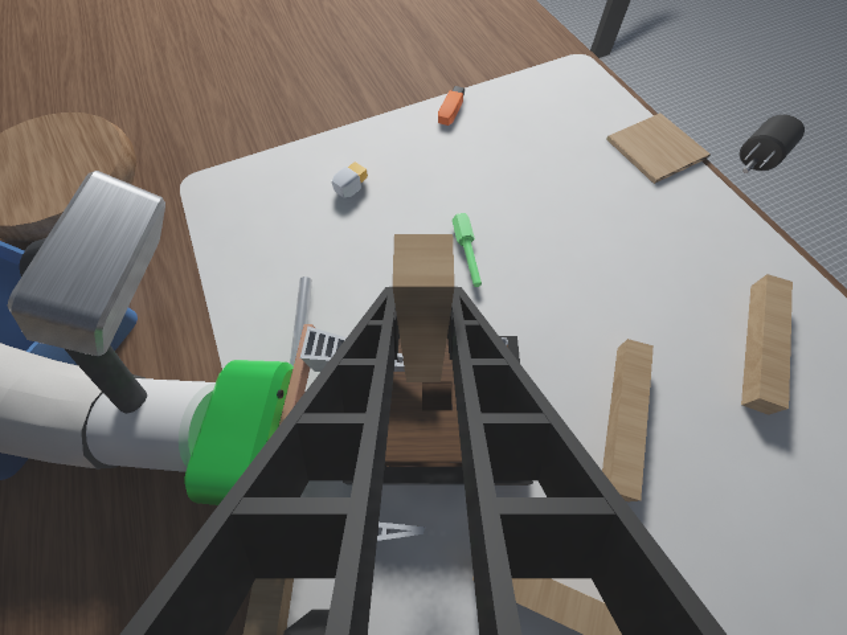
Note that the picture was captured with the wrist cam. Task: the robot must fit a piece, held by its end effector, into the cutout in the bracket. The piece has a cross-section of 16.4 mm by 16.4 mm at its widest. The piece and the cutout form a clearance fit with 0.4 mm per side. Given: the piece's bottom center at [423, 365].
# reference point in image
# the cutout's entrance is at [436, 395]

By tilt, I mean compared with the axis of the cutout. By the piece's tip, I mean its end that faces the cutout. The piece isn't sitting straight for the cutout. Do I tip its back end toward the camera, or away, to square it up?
Away

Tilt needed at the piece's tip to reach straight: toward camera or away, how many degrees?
Toward, 2°

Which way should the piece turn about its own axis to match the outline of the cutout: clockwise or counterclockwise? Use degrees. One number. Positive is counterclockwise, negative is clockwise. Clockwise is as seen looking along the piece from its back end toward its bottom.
0

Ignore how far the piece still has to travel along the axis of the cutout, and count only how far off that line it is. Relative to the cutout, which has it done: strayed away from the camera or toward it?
away
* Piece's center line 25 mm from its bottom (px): [423, 348]
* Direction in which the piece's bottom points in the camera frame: [0.00, 0.41, 0.91]
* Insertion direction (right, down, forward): [0.02, 0.45, 0.90]
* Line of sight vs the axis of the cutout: 16 degrees

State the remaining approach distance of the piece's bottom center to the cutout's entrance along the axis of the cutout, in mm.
Can't tell exactly from this far: probably 26 to 50 mm. A closer look would settle it.
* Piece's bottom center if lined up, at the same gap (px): [438, 373]
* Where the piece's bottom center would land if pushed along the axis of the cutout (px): [424, 388]
